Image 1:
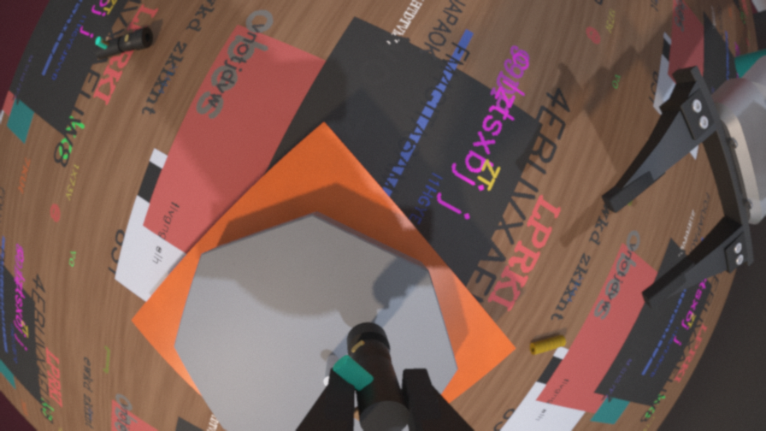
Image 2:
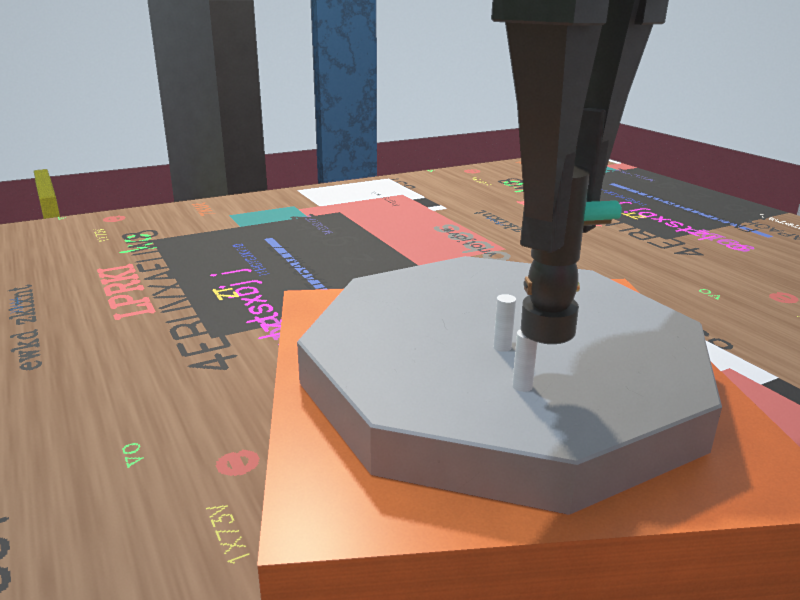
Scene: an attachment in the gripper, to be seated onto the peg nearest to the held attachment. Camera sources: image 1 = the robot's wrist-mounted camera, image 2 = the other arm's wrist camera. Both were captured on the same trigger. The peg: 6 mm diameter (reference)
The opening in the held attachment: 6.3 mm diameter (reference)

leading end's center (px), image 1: (366, 339)
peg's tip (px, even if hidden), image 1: (375, 349)
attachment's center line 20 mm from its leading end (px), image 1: (372, 366)
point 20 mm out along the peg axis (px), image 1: (379, 376)
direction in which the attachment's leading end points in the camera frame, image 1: [-0.14, -0.09, 0.99]
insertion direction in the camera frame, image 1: [-0.09, -0.09, 0.99]
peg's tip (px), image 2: (527, 333)
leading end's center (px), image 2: (547, 331)
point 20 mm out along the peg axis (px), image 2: (534, 268)
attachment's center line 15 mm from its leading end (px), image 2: (552, 283)
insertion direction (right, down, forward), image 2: [-0.01, 0.91, 0.42]
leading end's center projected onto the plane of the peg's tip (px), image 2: (547, 333)
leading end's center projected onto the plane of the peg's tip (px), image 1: (366, 338)
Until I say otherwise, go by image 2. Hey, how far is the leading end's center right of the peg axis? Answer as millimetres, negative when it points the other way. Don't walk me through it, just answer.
5.5
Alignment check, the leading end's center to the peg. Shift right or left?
left
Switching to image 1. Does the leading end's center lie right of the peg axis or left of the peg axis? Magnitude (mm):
2.7 mm left
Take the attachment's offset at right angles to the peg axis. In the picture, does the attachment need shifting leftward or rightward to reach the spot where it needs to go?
It needs shifting rightward.
